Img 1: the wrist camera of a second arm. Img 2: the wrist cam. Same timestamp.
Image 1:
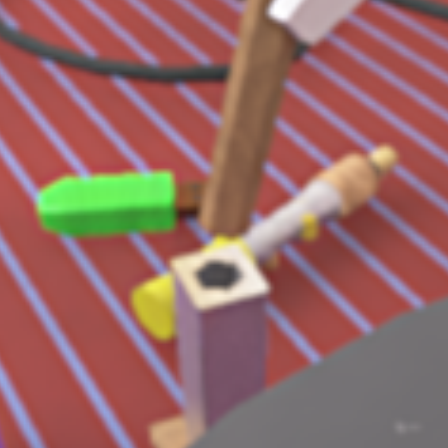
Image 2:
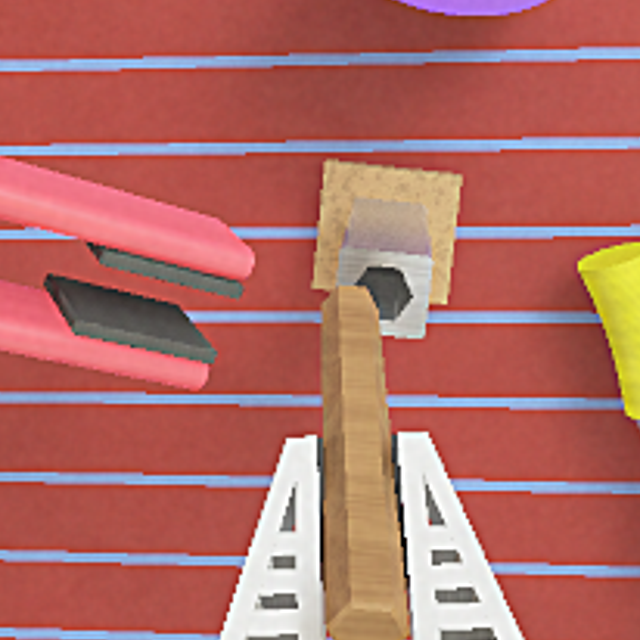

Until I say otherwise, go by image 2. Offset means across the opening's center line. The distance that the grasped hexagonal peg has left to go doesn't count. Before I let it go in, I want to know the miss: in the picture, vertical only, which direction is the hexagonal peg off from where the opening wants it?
Up
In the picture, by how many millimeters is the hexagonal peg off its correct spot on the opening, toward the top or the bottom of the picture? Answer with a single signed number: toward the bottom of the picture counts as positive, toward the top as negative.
-1.0 mm
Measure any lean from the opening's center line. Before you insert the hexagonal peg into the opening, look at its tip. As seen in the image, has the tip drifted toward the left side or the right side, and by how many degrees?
The left side, 4 degrees
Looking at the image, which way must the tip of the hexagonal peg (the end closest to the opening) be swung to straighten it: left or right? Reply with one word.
right
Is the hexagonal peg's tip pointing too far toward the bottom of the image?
No
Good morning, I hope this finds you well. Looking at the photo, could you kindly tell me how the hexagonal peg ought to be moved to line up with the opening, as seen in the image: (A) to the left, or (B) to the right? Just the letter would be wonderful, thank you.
B
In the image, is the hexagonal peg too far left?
Yes
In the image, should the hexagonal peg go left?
No
